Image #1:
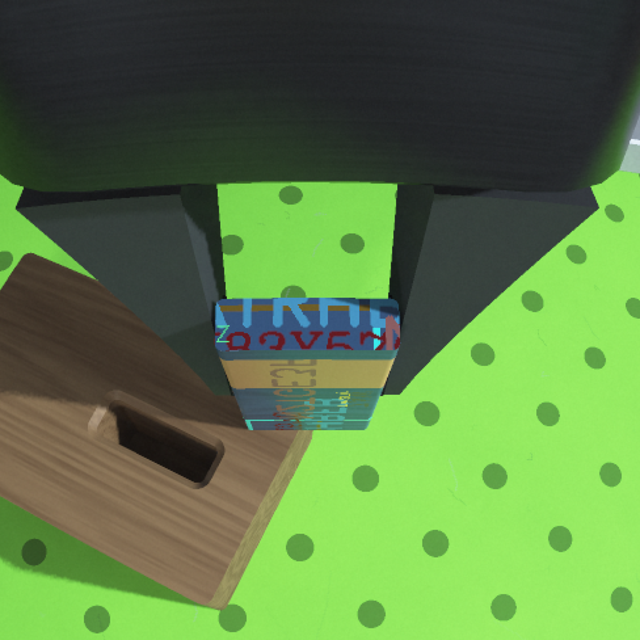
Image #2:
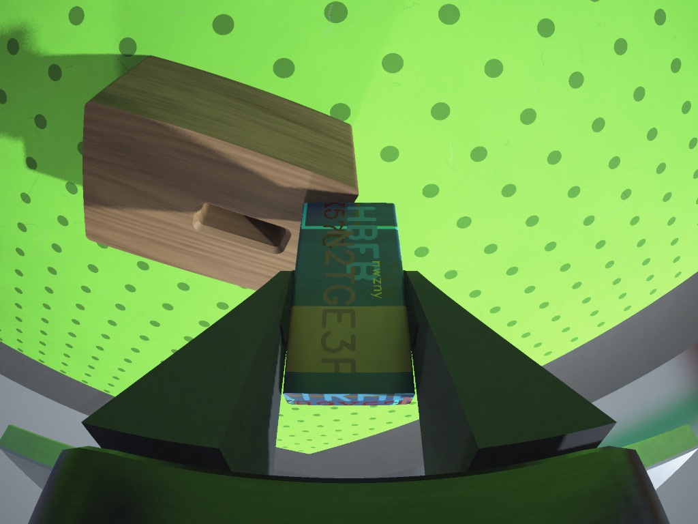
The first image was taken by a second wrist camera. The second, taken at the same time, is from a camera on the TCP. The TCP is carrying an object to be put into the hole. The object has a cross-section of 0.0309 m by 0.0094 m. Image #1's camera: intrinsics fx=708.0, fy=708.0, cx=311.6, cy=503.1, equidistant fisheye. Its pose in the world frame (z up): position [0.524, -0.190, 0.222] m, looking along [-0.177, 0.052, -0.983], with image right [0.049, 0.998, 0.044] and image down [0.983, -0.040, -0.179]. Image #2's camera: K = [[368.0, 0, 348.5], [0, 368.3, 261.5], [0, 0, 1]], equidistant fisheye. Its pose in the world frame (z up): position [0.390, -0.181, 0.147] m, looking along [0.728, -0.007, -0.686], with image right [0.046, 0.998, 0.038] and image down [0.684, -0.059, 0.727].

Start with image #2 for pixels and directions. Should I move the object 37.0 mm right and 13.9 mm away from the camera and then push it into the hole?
No. That move goes the wrong way. Tilt the object's rear end 5° towards the camera, pivoting on its tip. Turn it 26° clockwise, as seen from its rear end. Shift the object 37.0 mm left and 13.9 mm away from the camera. Then push it straight in.
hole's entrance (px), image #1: (154, 438)
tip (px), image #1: (307, 412)
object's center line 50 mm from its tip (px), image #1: (307, 349)
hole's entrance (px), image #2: (241, 229)
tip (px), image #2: (349, 212)
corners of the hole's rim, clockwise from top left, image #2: (201, 205), (287, 232), (277, 251), (196, 226)
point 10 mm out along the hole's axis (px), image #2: (236, 248)
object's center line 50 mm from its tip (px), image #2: (349, 348)
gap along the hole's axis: 1.0 mm
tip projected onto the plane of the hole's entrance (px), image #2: (348, 210)
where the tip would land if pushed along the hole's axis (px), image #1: (307, 413)

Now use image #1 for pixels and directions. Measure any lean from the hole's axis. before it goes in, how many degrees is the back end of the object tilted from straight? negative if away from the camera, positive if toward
+4°
